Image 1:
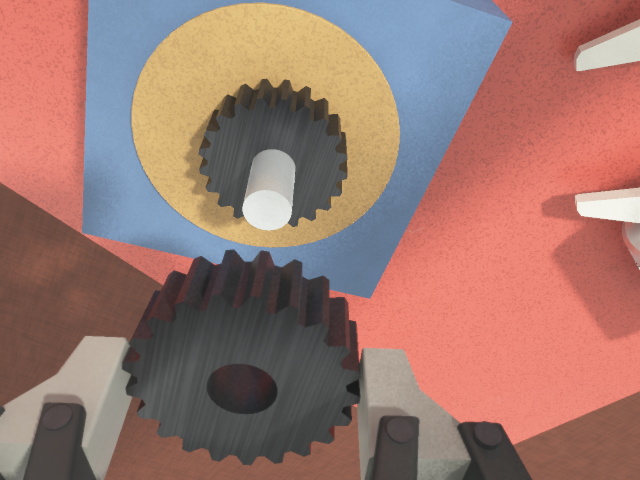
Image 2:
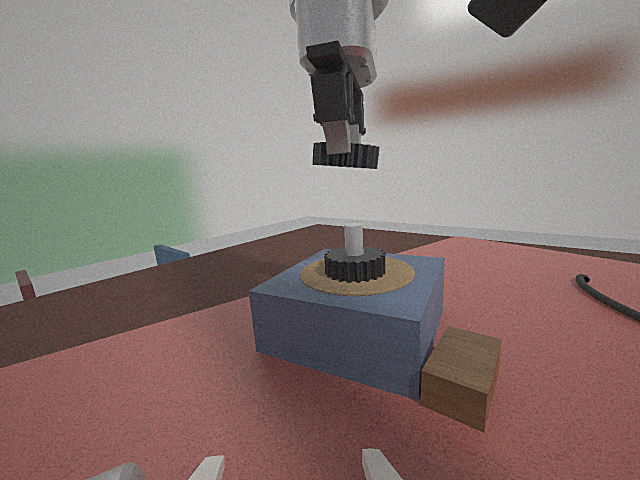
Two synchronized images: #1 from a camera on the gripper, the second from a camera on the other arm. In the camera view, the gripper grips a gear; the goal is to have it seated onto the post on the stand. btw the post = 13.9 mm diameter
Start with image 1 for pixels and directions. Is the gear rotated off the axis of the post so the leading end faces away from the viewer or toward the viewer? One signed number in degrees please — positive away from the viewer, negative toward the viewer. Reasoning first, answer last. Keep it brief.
If it were straight, the gear would be seen about 50° from end-on
It's seen about 43° from end-on
Its tail end leans 50 - 43 = 7° toward the viewer, so its leading end points away from the viewer
Answer: 7
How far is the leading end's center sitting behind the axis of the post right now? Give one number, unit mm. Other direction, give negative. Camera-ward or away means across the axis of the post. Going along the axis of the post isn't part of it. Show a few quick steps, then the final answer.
Image 1: leading end at (252, 338), post at (267, 210)
Image 2: leading end at (344, 166), post at (353, 224)
Let g be the gap along the axis, d the offset away from image 1's camera, and s the offset to the right in image 1
s ≈ 1.0 mm
In image 1 it looks 28.9 mm out along the axis: 0.58 g + 0.81 d = 28.9
In image 2 it looks 42.5 mm out along the axis: 0.98 g + 0.05 d - 0.18 s = 42.5
Solving: g = 43.3 mm, d = 4.7 mm
Answer: 4.7
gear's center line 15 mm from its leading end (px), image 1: (242, 389)
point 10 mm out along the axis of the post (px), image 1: (263, 232)
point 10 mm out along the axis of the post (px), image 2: (352, 211)
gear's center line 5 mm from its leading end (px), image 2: (345, 159)
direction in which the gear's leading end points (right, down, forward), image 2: [-0.06, 0.97, 0.24]
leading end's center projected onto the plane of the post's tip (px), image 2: (347, 224)
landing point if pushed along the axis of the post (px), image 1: (268, 223)
